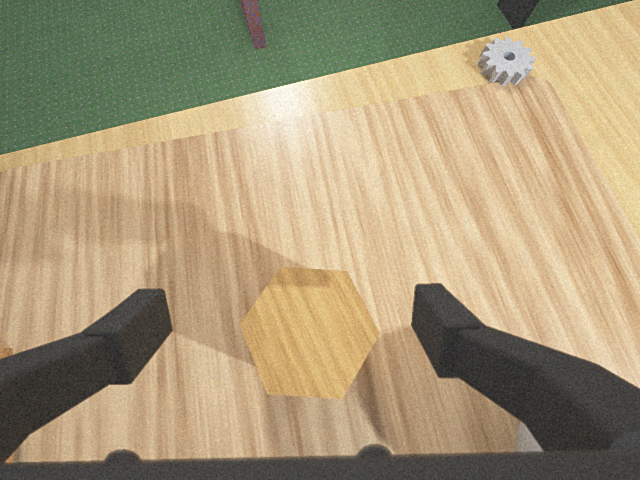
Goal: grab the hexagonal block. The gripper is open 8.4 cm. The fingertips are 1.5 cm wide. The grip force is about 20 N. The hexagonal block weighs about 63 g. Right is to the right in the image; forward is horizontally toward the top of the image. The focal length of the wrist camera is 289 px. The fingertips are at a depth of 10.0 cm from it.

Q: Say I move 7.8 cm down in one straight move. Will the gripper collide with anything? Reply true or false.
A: true

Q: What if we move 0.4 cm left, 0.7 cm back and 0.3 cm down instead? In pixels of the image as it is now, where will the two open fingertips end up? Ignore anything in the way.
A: [157, 331] and [399, 327]

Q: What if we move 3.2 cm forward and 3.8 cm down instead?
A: [217, 249] and [383, 246]

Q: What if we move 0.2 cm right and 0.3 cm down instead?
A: [180, 310] and [416, 306]

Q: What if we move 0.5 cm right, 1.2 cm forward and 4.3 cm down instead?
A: [225, 290] and [394, 287]
